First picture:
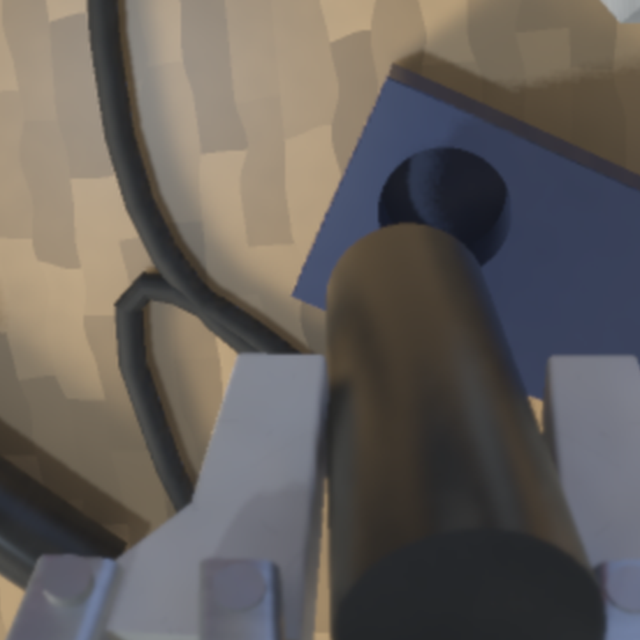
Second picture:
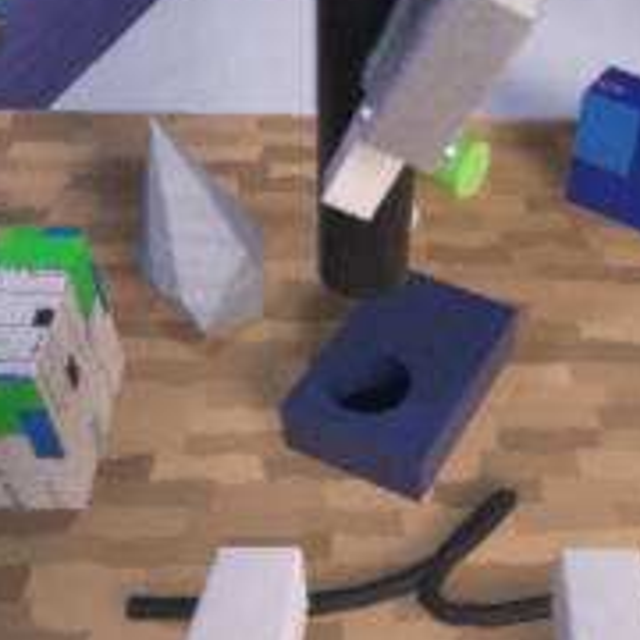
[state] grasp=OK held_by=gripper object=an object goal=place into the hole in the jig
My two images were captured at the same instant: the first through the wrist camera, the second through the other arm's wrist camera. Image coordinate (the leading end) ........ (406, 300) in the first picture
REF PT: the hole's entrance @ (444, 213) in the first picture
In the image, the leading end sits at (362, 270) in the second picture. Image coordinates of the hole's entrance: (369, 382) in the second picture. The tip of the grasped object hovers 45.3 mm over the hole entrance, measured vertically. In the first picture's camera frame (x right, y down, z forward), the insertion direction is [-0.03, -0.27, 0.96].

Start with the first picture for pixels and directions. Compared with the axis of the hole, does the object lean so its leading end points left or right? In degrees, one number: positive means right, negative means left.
-5
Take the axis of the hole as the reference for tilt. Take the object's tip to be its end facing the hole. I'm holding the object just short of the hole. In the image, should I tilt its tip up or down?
Down
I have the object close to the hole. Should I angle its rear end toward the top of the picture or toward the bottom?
Top
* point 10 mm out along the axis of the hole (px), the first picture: (445, 229)
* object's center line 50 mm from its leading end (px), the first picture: (444, 507)
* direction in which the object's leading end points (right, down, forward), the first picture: [-0.12, -0.32, 0.94]
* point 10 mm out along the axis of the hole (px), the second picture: (368, 356)
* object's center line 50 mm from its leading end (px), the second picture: (369, 66)
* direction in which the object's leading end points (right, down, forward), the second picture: [-0.10, 0.69, 0.72]
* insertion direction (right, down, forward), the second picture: [-0.05, 0.62, 0.78]
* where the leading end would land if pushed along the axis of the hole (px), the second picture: (367, 396)
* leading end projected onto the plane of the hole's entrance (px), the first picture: (414, 211)
